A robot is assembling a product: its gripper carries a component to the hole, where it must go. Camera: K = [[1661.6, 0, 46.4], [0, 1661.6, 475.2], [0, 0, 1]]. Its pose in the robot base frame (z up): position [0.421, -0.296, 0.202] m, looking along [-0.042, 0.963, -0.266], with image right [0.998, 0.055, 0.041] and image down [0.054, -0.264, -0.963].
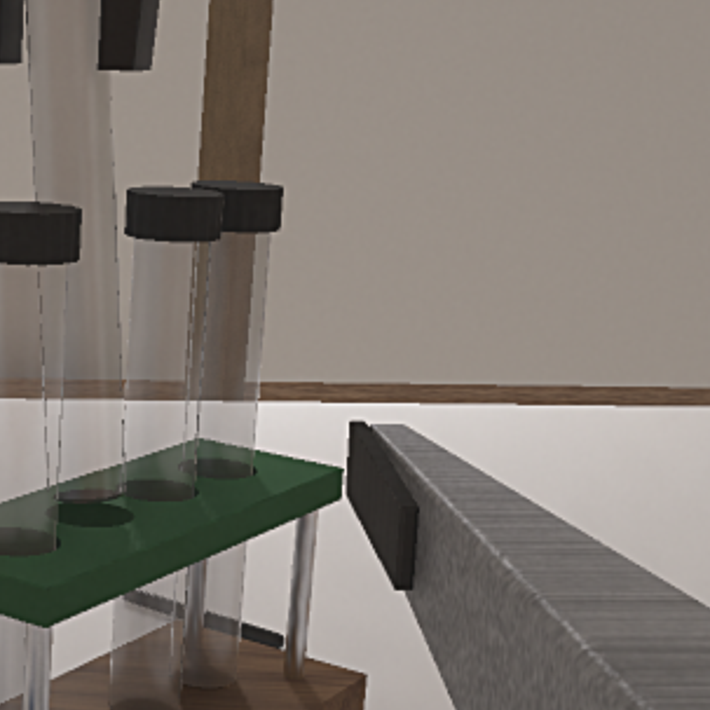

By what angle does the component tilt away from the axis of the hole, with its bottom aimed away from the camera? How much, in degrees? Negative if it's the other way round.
-4.4

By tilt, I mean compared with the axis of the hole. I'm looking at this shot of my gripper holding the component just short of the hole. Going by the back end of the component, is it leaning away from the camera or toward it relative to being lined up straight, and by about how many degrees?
Away from the camera, 4.4°

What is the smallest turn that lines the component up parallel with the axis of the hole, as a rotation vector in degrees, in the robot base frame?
[4, 5, 0]

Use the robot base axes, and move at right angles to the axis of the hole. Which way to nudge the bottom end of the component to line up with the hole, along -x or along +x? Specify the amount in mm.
1 mm +x

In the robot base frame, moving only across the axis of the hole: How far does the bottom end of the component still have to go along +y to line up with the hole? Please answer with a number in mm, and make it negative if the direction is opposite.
0

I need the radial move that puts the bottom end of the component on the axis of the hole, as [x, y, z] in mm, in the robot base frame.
[0.8, -0.2, 0.0]
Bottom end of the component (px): [87, 495]
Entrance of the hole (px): [89, 514]
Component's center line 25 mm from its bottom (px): [82, 373]
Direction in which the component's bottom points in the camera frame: [0.04, 0.98, 0.19]
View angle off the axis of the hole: 73.3 deg
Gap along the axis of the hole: 4 mm
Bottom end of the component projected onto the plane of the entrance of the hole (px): [86, 513]
